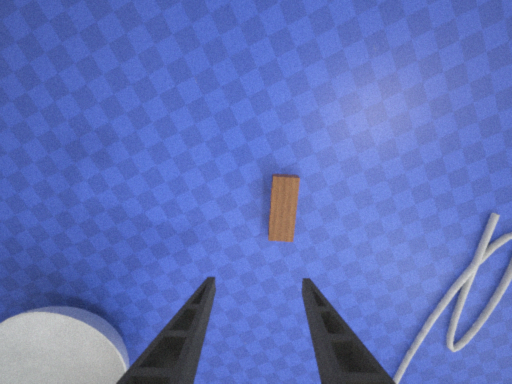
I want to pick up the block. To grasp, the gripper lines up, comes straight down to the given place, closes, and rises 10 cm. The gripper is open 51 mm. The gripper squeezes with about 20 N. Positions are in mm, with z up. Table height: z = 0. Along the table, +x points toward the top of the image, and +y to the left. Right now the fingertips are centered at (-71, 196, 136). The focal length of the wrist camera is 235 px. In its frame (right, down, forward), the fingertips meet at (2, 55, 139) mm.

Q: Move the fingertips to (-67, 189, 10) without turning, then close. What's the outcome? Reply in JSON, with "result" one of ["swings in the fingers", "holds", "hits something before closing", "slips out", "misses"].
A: {"result": "hits something before closing"}

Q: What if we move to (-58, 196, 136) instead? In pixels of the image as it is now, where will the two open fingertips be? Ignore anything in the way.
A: (214, 264) and (303, 265)

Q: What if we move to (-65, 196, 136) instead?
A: (215, 274) and (302, 276)

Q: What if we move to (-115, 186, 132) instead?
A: (234, 337) and (312, 339)

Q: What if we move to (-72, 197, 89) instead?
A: (226, 246) and (290, 247)

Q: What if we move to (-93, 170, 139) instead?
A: (259, 319) and (344, 320)

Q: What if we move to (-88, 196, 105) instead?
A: (225, 277) and (294, 278)

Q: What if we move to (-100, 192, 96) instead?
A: (232, 282) and (297, 283)

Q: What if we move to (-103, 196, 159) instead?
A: (210, 364) and (306, 366)
